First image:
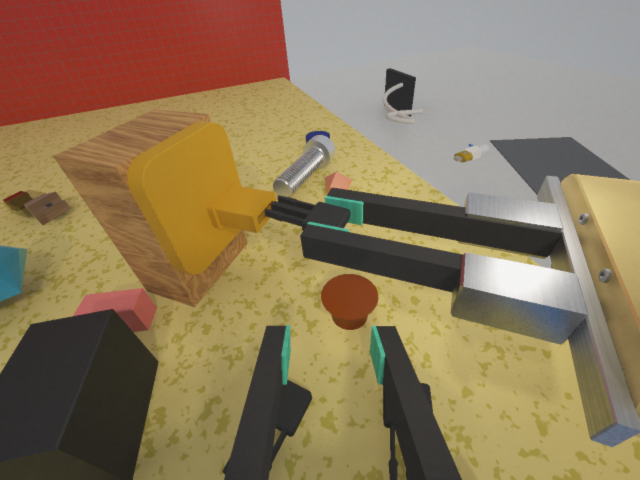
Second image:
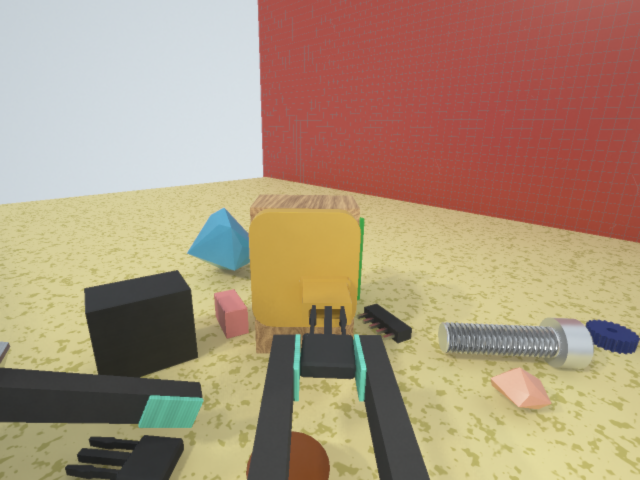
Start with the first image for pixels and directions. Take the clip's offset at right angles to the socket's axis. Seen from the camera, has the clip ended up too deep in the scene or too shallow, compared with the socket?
Too shallow

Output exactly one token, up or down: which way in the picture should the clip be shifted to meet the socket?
down

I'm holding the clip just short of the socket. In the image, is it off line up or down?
up

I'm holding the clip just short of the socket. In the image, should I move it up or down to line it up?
down

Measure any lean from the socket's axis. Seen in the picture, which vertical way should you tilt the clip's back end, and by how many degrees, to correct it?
Up, 4°

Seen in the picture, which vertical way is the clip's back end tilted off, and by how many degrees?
Down, 4°
